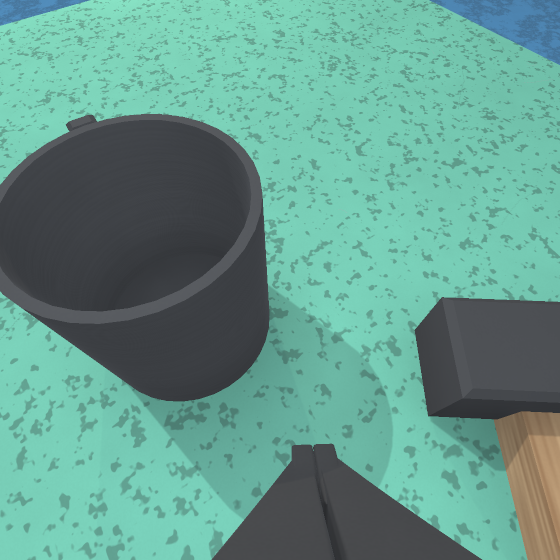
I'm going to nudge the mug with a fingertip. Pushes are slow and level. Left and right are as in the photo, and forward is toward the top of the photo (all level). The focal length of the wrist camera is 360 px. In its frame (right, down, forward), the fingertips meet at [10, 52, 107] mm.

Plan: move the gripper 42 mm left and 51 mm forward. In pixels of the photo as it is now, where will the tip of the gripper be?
[192, 302]

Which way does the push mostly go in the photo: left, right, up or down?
up

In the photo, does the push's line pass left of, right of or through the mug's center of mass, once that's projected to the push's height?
Through it

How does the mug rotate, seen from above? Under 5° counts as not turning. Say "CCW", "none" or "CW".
none
